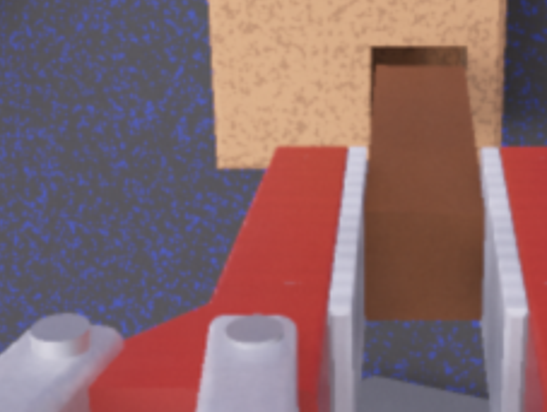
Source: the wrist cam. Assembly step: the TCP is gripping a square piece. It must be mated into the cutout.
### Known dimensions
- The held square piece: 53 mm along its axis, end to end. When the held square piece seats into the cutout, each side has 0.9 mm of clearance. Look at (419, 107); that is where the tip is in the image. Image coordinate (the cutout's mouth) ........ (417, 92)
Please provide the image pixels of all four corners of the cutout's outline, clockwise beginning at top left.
(369, 45), (467, 46), (465, 138), (369, 137)

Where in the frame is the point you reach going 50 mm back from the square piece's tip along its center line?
(423, 255)

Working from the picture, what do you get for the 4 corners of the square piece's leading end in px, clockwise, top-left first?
(375, 65), (464, 66), (462, 149), (376, 148)

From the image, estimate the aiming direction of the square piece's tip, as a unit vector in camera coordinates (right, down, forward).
[0.00, -0.37, 0.93]

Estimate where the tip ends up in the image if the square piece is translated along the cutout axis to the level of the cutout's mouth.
(419, 92)

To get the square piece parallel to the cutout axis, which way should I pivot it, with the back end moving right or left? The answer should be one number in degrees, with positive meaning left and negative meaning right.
0

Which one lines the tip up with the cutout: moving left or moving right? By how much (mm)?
Left, 0.3 mm
